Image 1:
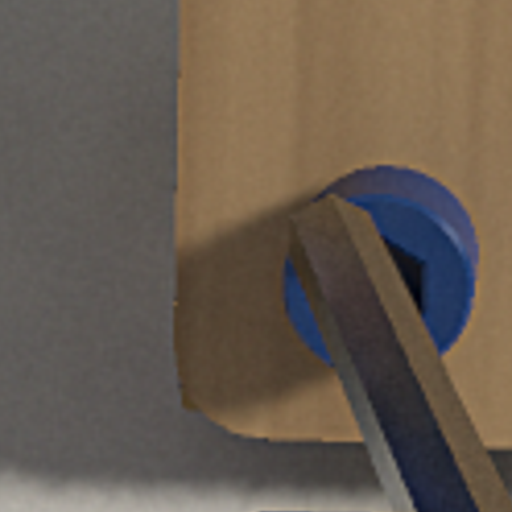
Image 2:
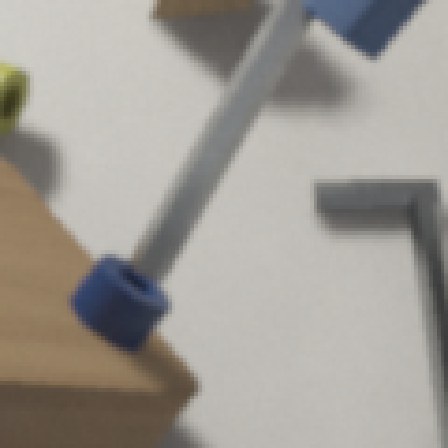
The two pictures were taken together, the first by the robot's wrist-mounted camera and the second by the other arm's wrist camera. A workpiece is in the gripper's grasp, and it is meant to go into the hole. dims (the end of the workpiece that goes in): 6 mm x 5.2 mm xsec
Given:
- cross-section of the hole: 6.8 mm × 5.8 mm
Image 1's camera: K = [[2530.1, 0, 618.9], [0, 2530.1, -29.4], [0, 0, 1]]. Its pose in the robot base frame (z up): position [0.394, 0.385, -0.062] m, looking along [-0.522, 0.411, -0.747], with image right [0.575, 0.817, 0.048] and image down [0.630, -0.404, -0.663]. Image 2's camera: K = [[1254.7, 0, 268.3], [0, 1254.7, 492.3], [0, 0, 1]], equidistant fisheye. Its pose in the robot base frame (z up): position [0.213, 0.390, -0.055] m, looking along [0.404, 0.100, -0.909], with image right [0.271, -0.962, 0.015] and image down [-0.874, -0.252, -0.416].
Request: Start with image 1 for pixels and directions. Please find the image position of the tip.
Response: [328, 232]
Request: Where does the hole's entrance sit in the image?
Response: [377, 288]
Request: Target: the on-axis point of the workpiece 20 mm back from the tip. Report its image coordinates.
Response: [389, 367]
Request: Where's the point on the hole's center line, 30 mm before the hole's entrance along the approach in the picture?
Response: [338, 442]
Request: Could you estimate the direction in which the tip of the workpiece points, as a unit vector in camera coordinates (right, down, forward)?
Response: [-0.29, -0.31, 0.91]
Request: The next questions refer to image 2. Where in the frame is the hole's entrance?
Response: [137, 281]
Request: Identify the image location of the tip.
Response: [145, 274]
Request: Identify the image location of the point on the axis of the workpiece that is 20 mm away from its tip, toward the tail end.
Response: [213, 151]
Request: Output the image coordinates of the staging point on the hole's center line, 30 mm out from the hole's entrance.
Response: [264, 122]
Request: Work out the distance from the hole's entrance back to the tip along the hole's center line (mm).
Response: 3
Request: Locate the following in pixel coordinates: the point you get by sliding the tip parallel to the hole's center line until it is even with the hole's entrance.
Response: [131, 291]
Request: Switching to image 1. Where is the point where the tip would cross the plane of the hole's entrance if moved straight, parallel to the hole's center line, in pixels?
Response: [332, 219]
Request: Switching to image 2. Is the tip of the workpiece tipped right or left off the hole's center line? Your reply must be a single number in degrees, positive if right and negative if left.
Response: 9.3
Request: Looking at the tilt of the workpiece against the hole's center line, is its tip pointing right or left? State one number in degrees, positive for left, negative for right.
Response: -9.3
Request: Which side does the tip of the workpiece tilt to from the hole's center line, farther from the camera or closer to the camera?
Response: Closer
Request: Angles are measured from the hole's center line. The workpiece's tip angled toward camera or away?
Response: toward
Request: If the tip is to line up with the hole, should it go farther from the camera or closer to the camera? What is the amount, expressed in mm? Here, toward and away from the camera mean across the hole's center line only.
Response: 6 mm farther
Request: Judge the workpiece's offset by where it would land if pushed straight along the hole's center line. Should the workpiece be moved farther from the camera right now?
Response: Yes
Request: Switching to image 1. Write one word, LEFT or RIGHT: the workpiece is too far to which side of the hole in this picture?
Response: LEFT
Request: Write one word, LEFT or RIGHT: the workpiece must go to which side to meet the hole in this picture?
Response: RIGHT
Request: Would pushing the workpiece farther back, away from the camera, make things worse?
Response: No
